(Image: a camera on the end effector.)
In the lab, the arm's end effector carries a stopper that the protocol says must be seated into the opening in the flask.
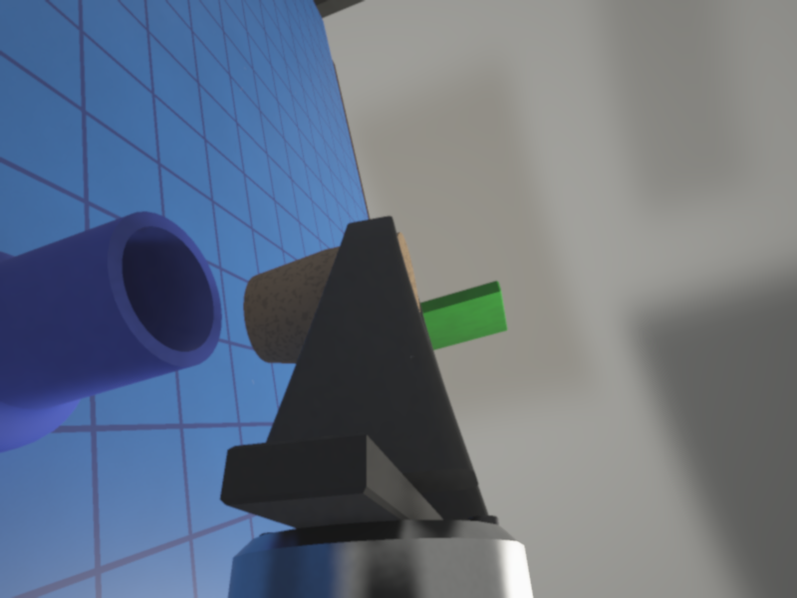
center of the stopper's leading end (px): (265, 318)
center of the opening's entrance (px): (173, 288)
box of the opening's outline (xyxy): [121, 226, 213, 351]
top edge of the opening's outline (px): (150, 226)
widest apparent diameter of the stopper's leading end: 89 px
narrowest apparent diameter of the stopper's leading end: 38 px
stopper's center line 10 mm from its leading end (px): (301, 312)
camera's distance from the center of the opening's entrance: 12.0 cm
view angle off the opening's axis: 56°
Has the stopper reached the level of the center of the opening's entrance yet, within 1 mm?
no
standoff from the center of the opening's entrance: 11.6 mm
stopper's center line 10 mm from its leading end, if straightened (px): (300, 308)
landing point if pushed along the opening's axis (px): (225, 330)
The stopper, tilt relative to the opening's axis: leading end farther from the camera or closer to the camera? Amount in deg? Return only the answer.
1° closer
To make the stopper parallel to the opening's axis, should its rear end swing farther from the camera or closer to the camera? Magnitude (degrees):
1° closer
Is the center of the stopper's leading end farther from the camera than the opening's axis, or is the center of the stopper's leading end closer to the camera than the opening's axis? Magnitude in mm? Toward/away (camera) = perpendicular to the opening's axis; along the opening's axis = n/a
14.9 mm farther
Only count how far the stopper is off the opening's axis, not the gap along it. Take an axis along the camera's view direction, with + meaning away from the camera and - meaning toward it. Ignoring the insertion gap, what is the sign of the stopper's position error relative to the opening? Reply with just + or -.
+
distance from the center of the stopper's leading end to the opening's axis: 20.1 mm
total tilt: 7°
